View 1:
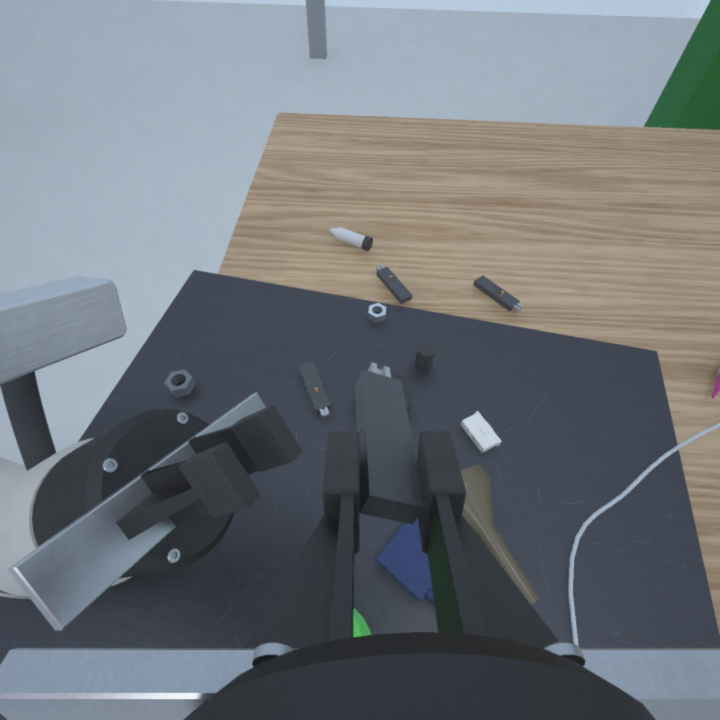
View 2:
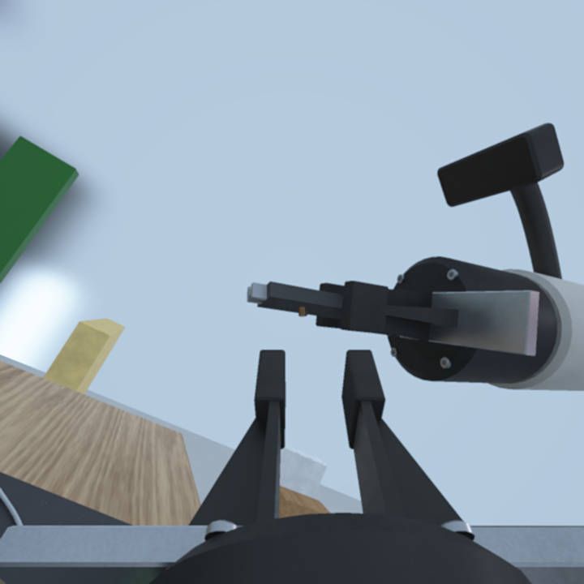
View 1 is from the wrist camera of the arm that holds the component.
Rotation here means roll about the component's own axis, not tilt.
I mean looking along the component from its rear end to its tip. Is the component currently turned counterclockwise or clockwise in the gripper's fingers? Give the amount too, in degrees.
20 deg clockwise

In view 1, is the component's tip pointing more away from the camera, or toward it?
Away

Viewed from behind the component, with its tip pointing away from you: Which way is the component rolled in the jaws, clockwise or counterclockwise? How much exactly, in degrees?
20 deg clockwise

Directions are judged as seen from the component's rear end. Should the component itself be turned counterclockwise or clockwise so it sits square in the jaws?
Counterclockwise

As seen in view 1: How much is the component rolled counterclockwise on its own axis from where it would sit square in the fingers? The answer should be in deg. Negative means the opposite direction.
-20
